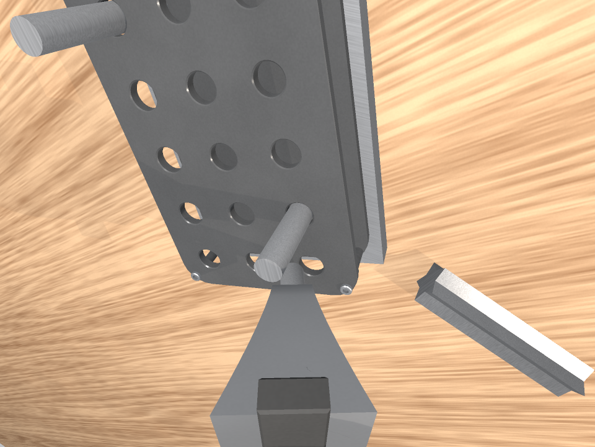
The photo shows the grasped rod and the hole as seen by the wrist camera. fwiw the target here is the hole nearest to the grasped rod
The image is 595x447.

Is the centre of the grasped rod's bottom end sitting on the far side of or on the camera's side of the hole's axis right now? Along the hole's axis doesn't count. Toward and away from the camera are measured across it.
Far side
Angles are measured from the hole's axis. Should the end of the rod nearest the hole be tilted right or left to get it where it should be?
right
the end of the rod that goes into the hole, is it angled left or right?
left
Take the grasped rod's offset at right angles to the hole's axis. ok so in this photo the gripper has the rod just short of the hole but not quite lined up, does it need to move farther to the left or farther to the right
farther to the right
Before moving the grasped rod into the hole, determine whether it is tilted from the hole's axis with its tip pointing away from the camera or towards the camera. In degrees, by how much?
18° away
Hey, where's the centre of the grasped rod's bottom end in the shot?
(291, 272)
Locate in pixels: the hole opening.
(310, 266)
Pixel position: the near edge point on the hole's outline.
(314, 257)
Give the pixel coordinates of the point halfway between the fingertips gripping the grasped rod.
(292, 309)
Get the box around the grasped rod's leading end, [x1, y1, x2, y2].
[280, 262, 303, 282]
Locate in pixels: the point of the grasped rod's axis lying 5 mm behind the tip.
(292, 279)
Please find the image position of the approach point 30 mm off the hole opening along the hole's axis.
(288, 317)
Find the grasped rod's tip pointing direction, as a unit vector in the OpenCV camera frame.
[-0.05, -0.43, 0.90]
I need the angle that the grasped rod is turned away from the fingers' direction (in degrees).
15
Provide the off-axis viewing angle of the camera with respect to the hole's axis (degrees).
45
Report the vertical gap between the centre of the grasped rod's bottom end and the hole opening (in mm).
6.1
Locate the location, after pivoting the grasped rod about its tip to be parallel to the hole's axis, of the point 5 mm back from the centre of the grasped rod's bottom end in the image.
(288, 280)
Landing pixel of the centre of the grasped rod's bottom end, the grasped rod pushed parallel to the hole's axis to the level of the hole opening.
(296, 263)
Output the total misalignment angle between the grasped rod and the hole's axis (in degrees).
24
